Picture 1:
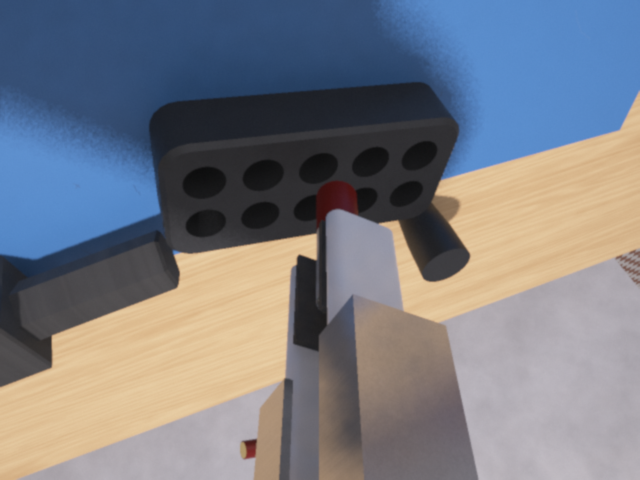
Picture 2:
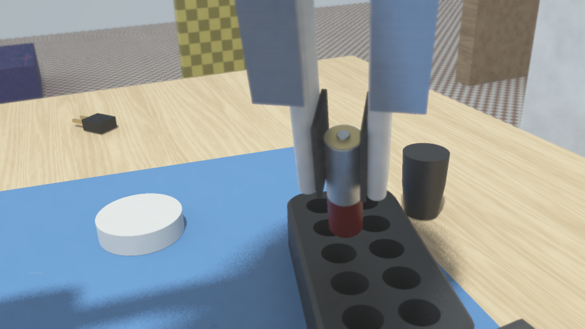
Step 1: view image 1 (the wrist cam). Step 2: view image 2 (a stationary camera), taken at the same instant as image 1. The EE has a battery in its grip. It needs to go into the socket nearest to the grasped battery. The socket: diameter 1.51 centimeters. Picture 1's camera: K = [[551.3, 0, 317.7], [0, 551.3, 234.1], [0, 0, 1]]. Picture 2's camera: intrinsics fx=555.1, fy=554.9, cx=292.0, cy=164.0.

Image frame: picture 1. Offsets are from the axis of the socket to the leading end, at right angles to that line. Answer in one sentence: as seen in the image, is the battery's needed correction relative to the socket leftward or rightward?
Its needed correction is leftward.

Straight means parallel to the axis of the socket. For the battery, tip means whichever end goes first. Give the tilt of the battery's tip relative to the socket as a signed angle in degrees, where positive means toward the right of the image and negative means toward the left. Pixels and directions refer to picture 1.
+14°

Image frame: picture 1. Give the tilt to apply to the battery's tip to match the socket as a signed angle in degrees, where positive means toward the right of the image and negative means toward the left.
-14°

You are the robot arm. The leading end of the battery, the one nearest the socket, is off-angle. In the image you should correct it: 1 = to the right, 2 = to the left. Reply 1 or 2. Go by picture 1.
2

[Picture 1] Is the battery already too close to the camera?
No

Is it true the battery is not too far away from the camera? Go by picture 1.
No

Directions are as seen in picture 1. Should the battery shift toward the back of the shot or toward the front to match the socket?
Toward the front

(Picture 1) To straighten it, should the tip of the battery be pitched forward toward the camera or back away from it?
The tip should be pitched forward toward the camera.
